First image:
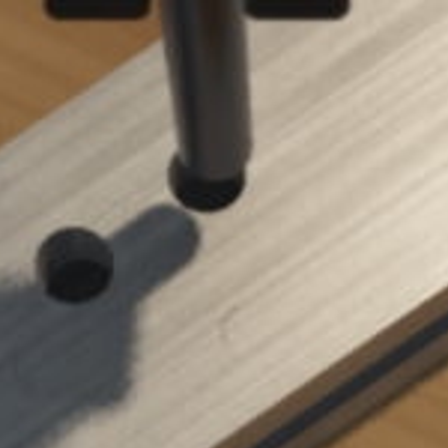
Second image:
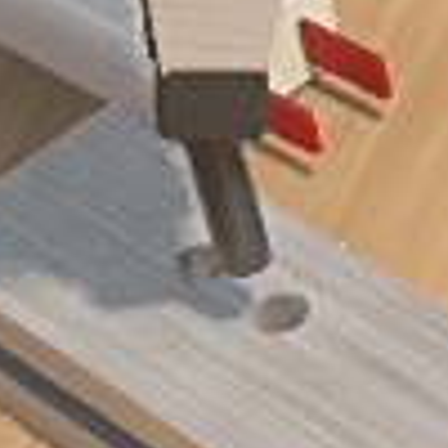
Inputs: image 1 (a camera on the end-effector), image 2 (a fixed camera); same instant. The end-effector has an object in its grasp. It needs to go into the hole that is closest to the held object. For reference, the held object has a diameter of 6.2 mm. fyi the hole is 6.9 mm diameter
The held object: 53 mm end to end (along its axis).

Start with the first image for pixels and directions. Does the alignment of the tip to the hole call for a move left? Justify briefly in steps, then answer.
Tip at (215, 148), hole at (207, 175)
Gap along the axis ≈ 9.3 mm
Pushed straight in, it lands at (220, 197)
Its miss has a component of 11.2 px right
Scale that way ≈ 11.57 px/mm
Offset = 11.2 / 11.57 = 1.0 mm
So: Yes
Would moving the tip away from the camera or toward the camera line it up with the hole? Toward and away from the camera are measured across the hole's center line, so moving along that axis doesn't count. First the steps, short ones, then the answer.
The first image: tip at (215, 148), hole at (207, 175)
The second image: tip at (246, 263), hole at (280, 313)
Let g be the gap along the axis, d the offset away from the first image's camera, and s the offset to the right in the first image
s ≈ 1.0 mm
In the first image it looks 2.0 mm out along the axis: 0.42 g + 0.91 d - 0.01 s = 2.0
In the second image it looks 6.3 mm out along the axis: 0.75 g + 0.02 d - 0.66 s = 6.3
Solving: g = 9.3 mm, d = -2.1 mm
So: Away
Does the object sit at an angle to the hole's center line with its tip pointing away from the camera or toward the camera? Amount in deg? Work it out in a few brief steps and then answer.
If it were straight, the object would be seen about 26° from end-on
It's seen about 26° from end-on
Its top leans 26 - 26 = 0°
So: 0°
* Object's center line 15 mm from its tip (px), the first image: (206, 55)
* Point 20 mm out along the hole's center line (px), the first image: (194, 58)
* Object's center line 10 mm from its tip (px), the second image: (227, 196)
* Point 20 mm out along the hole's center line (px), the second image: (242, 181)
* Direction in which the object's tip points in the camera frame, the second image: [0.08, 0.66, 0.75]
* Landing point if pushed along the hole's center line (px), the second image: (264, 323)
